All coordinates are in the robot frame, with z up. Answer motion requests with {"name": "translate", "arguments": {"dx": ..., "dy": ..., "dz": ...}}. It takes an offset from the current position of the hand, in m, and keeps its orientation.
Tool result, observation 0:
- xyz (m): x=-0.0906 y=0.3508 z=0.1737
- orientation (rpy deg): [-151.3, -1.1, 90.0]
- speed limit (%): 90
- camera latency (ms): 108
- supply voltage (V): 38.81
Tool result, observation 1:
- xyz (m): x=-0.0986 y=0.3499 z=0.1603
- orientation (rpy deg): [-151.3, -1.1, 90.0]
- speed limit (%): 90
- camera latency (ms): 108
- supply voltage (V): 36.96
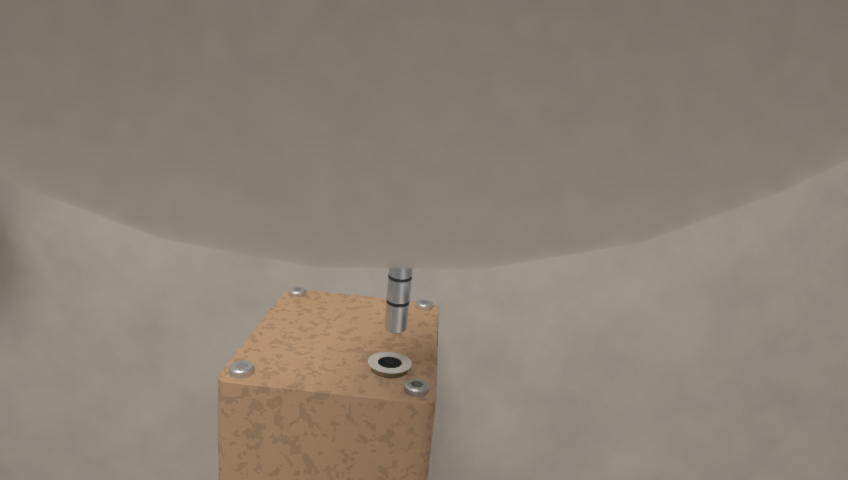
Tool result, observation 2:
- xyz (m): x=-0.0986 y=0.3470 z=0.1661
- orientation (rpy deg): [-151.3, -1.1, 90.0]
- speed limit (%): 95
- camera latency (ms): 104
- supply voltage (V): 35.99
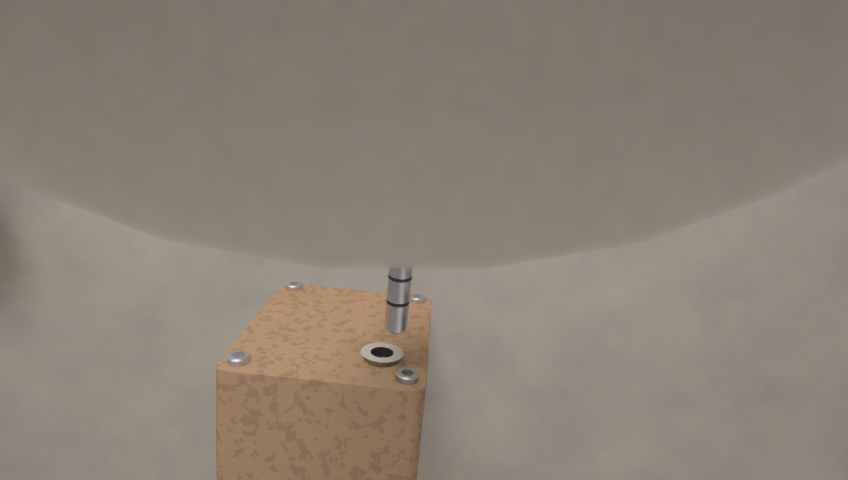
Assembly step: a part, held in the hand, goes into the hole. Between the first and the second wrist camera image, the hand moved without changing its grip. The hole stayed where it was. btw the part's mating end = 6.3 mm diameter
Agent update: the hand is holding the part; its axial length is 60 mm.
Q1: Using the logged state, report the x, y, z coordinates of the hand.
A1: x=-0.0986 y=0.3470 z=0.1661
